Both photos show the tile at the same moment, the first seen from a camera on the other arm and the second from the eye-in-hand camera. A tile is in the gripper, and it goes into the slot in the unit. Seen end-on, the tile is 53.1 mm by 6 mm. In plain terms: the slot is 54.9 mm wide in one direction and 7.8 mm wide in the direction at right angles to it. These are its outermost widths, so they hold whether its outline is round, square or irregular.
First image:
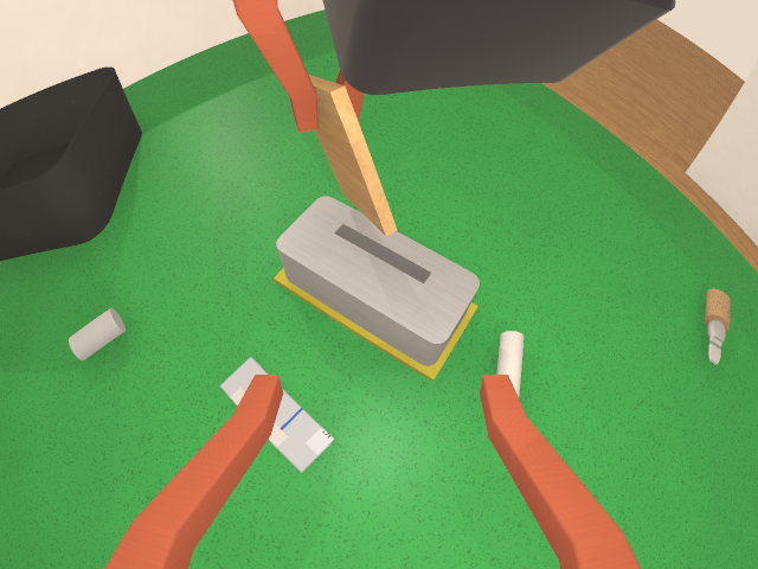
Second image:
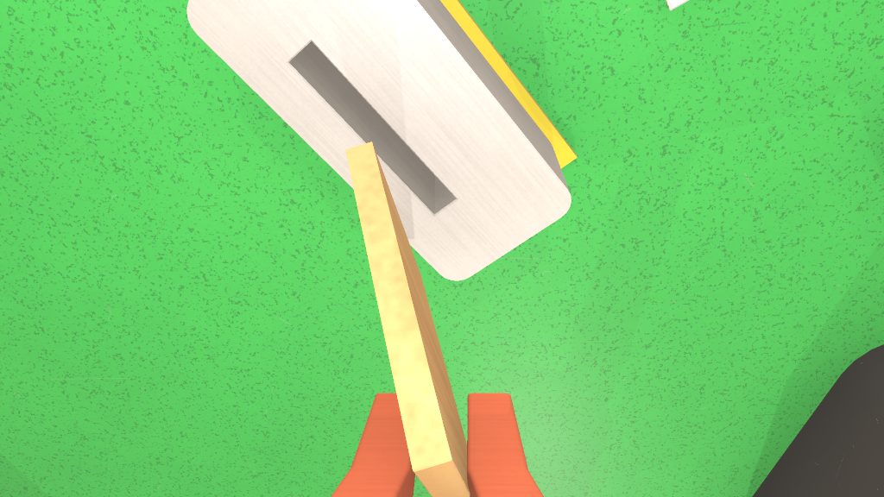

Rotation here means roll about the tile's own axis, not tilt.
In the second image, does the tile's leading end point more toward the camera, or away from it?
Away
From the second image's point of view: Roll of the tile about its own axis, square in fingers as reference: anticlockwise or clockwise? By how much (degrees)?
Anticlockwise, 7 degrees
